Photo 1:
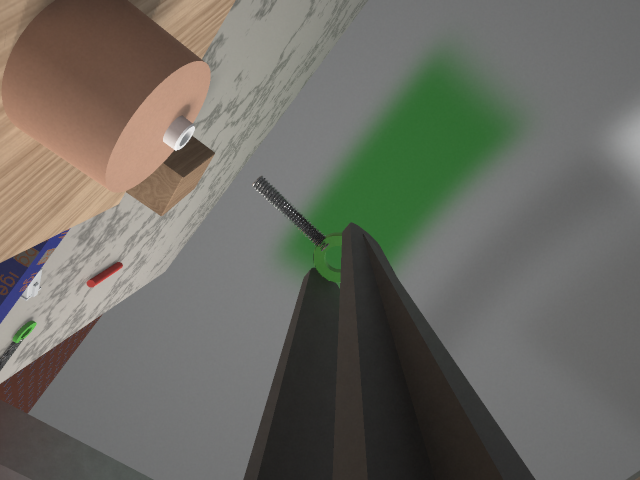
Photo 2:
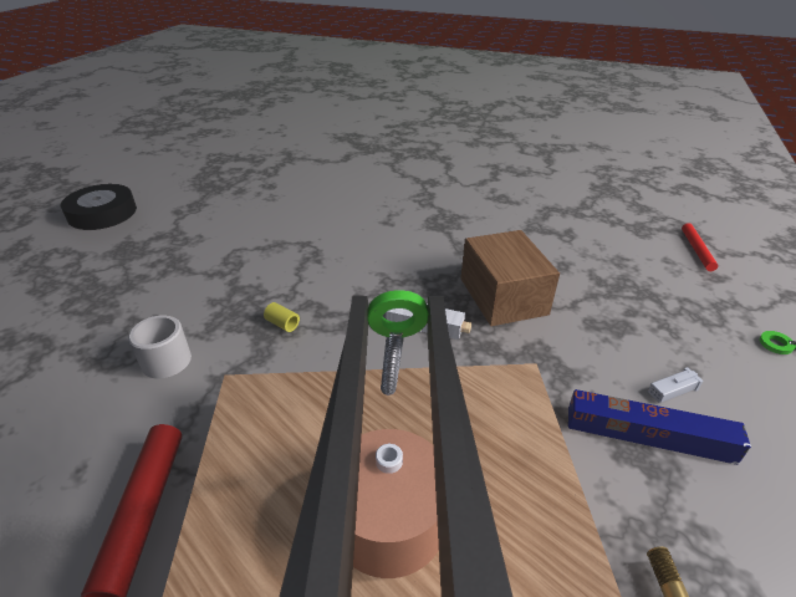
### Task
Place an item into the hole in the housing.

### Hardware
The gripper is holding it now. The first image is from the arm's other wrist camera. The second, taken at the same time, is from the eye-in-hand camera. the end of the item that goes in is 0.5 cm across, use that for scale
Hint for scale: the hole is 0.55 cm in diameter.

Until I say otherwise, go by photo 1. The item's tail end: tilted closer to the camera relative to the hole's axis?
Yes

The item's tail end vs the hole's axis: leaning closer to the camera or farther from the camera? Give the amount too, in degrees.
7 degrees closer

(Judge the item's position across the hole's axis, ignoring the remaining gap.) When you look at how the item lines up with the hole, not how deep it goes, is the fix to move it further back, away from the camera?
No

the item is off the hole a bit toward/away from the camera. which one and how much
away, 8.3 mm
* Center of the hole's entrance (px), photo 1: (185, 138)
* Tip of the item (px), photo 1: (257, 180)
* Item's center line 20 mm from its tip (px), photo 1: (303, 224)
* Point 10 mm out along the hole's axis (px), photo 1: (216, 160)
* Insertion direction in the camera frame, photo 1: [-0.79, -0.59, -0.19]
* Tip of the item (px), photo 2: (388, 389)
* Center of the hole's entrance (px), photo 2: (389, 454)
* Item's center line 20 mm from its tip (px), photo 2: (393, 350)
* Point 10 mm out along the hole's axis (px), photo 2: (388, 435)
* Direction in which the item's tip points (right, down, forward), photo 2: [-0.09, 0.68, 0.73]
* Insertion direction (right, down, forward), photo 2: [0.00, 0.78, 0.63]
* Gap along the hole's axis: 22.0 mm
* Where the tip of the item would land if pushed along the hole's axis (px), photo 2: (388, 432)
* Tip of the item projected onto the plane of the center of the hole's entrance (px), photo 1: (197, 135)

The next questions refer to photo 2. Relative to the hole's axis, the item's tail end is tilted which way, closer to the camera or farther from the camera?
Closer
